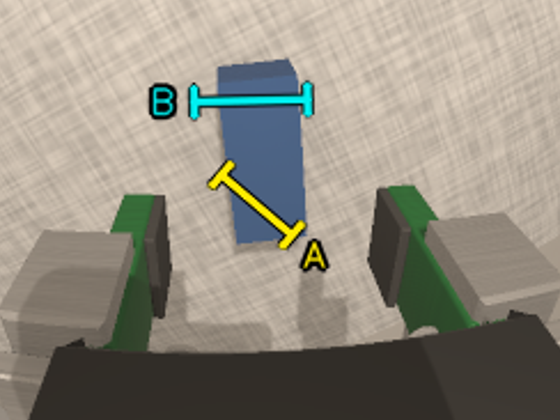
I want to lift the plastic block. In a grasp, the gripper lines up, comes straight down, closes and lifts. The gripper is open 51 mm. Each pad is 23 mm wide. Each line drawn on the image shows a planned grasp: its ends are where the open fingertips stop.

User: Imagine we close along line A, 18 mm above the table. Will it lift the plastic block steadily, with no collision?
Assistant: No
